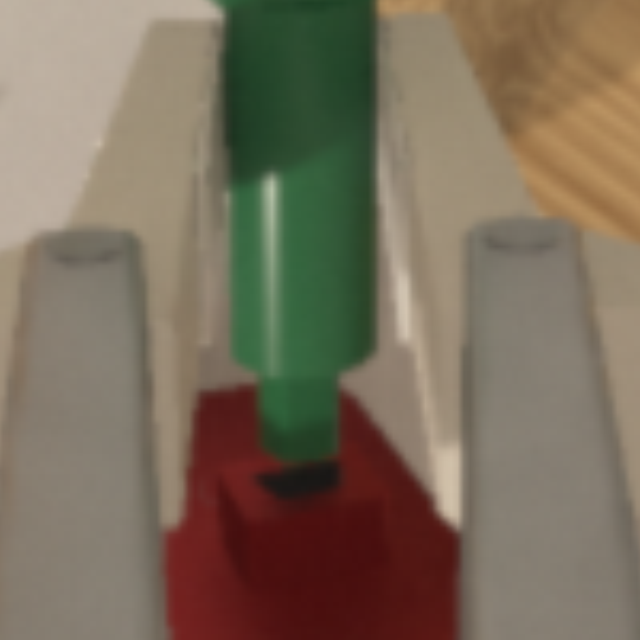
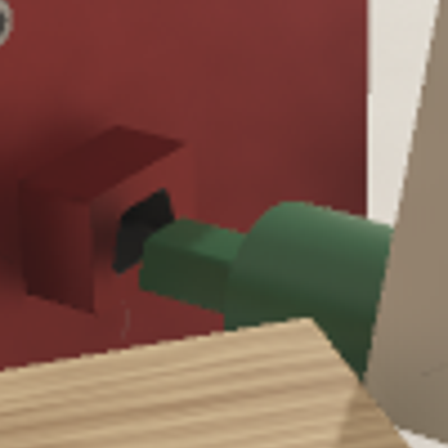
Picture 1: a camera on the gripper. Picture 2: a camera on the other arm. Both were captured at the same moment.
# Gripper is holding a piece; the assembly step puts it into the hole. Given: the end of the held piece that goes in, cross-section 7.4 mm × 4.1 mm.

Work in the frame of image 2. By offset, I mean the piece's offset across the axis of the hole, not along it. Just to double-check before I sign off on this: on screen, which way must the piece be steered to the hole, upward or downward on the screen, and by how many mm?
Upward, 1.2 mm
